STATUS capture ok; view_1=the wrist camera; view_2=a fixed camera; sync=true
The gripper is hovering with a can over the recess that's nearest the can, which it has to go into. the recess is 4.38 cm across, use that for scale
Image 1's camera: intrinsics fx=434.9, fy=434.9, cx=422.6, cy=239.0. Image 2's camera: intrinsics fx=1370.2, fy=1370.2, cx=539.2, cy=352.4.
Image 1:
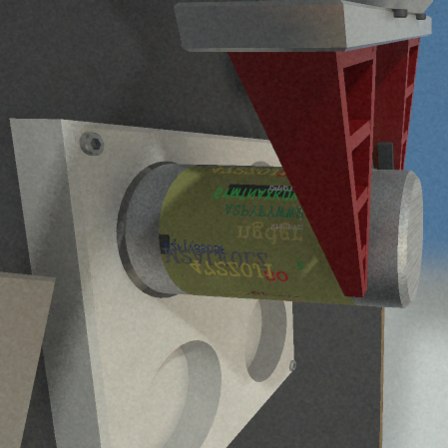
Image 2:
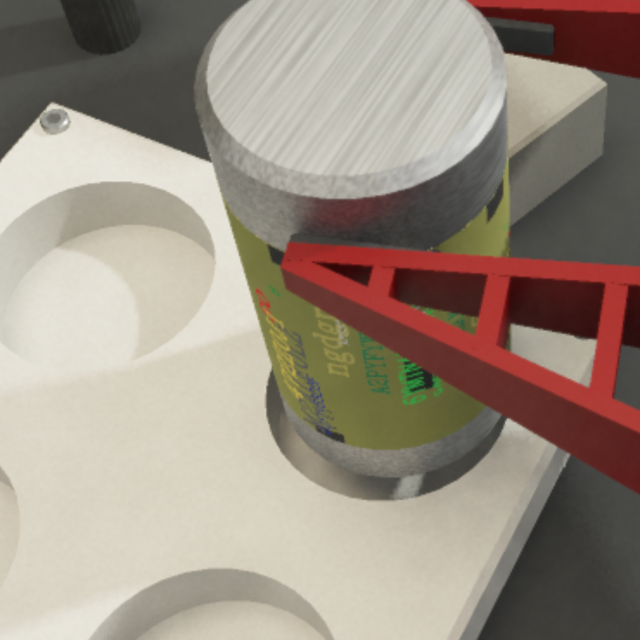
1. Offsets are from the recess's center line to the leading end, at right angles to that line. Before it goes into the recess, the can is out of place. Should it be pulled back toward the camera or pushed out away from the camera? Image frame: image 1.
Pushed out
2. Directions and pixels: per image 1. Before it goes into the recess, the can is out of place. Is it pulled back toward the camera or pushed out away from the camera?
Pulled back
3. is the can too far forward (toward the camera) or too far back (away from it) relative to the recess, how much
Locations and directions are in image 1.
too far forward, 2.1 mm
